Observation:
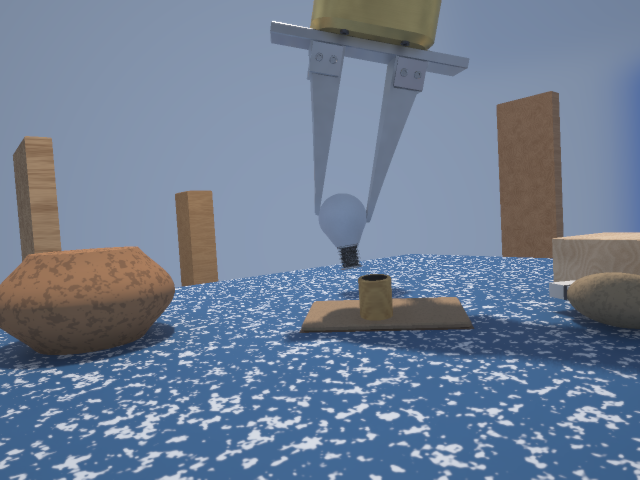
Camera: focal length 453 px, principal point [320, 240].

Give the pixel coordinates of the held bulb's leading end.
[351, 268]
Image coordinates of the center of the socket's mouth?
[374, 277]
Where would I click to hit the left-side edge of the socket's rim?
[361, 278]
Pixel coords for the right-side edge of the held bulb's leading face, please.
[362, 266]
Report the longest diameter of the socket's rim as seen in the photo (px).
26 px
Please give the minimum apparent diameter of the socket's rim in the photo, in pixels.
6 px
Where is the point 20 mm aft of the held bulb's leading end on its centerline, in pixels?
[345, 235]
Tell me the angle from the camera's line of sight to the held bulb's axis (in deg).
89°
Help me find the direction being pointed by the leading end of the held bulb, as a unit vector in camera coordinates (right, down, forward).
[0.18, 0.98, -0.05]
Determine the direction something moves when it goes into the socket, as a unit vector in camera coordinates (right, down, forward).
[0.07, 0.99, 0.15]
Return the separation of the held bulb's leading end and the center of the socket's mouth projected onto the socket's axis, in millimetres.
5.2 mm
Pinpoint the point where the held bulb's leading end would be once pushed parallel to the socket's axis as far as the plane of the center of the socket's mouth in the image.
[352, 276]
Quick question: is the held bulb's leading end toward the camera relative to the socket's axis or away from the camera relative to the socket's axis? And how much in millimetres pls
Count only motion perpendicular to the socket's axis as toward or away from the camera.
Hard to tell from this view: probably between 1.0 mm away and 11.0 mm away. A closer look or another angle would help.
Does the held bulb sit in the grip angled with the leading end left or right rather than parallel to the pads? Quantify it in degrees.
Right, 17°
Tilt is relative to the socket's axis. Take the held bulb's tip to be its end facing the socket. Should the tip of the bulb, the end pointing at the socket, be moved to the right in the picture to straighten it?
No
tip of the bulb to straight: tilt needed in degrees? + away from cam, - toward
+11°
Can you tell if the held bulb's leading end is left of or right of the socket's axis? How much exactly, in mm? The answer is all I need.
Left, 13.2 mm
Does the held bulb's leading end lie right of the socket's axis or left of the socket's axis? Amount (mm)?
Left, 13.2 mm
